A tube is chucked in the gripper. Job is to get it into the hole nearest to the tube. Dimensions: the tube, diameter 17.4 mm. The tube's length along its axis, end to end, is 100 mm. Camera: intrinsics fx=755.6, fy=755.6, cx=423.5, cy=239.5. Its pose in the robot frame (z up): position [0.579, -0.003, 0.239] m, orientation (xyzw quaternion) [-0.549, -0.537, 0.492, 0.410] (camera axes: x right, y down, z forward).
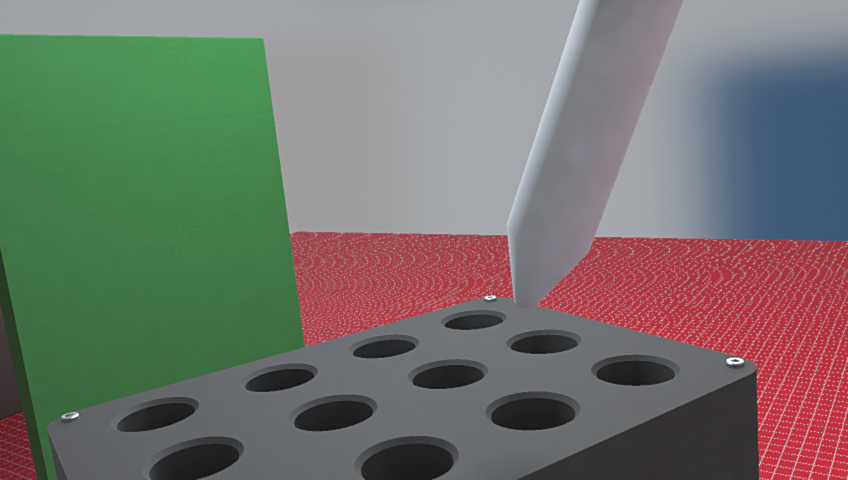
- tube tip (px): (524,304)
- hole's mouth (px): (532,409)
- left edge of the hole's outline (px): (490,411)
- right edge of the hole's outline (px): (575,407)
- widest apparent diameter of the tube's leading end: 21 px
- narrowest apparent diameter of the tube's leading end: 8 px
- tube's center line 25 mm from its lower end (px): (562,194)
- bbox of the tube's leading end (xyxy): [514, 299, 533, 309]
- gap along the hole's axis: 23.6 mm

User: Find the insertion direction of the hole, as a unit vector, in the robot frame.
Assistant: [0.00, 0.00, -1.00]

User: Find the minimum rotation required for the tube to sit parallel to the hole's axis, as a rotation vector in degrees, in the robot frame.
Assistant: [22, -9, 0]

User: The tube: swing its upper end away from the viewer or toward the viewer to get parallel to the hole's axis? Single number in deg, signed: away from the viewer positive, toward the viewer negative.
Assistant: 8.4

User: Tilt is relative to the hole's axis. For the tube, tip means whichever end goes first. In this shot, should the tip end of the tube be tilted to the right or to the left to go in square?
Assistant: It should be tilted to the right.

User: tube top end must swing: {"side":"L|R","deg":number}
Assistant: {"side":"L","deg":21.9}

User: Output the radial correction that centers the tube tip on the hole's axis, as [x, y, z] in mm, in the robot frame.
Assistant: [0.0, 0.0, 0.0]
